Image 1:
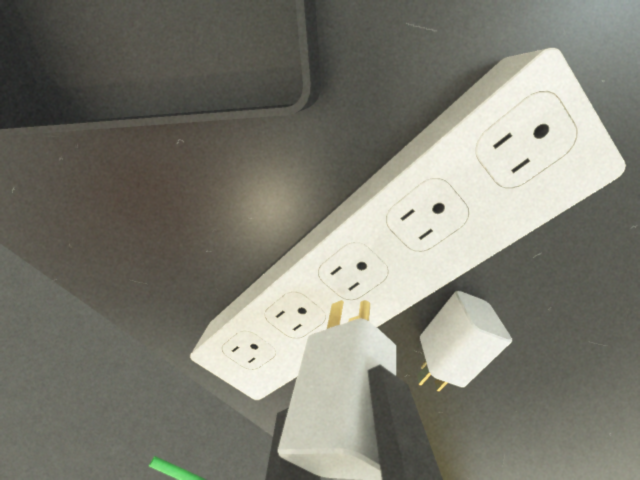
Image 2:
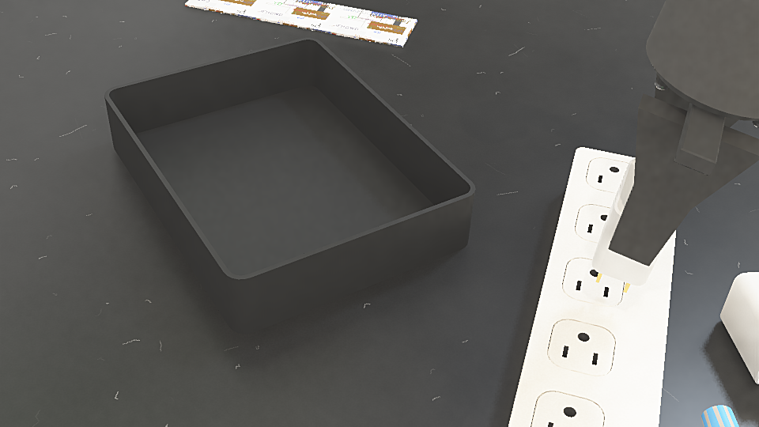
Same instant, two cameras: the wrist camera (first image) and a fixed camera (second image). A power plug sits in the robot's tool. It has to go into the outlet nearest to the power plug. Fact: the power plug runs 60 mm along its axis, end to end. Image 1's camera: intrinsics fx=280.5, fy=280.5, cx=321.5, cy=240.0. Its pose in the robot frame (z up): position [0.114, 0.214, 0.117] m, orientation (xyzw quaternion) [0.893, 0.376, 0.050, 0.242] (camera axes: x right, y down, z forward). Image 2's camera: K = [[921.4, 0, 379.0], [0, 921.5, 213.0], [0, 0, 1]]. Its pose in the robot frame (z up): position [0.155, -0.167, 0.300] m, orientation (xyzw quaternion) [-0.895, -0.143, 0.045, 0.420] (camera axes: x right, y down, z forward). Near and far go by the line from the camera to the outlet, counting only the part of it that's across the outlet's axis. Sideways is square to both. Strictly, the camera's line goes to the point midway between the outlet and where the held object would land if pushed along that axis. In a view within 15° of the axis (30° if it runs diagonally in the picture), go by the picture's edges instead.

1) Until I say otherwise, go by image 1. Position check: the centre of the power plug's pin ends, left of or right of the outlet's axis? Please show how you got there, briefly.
Leading end at (355, 306), outlet at (352, 272)
Gap along the axis ≈ 12.9 mm
Pushed straight in, it lands at (354, 289)
Its miss has a component of 1.9 px right
Scale that way ≈ 2.04 px/mm
Offset = 1.9 / 2.04 = 0.9 mm
Answer: Right
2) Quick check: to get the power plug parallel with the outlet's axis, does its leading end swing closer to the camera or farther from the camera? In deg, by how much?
12° farther
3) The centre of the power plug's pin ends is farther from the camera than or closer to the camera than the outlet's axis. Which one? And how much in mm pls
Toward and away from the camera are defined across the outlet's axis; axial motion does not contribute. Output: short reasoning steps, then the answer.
Image 1: leading end at (355, 306), outlet at (352, 272)
Image 2: leading end at (615, 273), outlet at (593, 281)
Let g be the gap along the axis, d the offset away from image 1's camera, and s the offset to the right in image 1
s ≈ 0.9 mm
In image 1 it looks 15.4 mm out along the axis: 0.57 g + 0.82 d = 15.4
In image 2 it looks 5.9 mm out along the axis: 0.74 g - 0.42 d + 0.52 s = 5.9
Solving: g = 12.9 mm, d = 9.8 mm
Answer: 9.8 mm farther
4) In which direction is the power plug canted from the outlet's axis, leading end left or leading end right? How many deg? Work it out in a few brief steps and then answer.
Leading end at (355, 306)
50 mm back along its center line: (338, 429)
If it were straight, that would be at (356, 417)
The difference has a component of 18.9 px left
At about 3.17 px/mm, that's 18.9 / 3.17 = 6.0 mm
Its tail end leans asin(6.0 / 50) = 7° that way, so its leading end points right
Answer: 7° right
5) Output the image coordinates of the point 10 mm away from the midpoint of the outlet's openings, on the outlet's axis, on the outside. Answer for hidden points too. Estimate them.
(352, 285)
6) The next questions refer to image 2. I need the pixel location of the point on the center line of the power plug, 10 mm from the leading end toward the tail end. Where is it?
(620, 261)
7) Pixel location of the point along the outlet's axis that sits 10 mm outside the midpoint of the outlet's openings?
(597, 265)
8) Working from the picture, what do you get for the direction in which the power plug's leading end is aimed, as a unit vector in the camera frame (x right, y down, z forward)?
[-0.04, 0.60, 0.80]
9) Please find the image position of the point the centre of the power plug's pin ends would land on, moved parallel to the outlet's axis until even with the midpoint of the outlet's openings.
(609, 293)
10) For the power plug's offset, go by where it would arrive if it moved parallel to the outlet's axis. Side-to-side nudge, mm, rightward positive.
-8.3 mm
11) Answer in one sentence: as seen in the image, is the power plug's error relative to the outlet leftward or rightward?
Its error is rightward.
